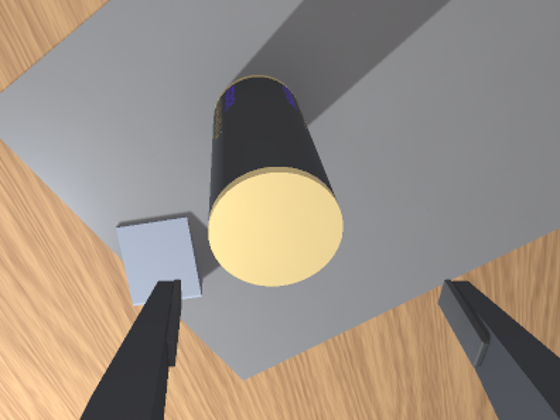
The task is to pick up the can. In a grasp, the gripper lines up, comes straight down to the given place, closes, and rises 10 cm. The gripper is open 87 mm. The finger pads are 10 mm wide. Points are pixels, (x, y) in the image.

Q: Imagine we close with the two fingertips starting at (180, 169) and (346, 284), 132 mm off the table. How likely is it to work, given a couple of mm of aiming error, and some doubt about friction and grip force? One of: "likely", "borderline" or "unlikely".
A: borderline
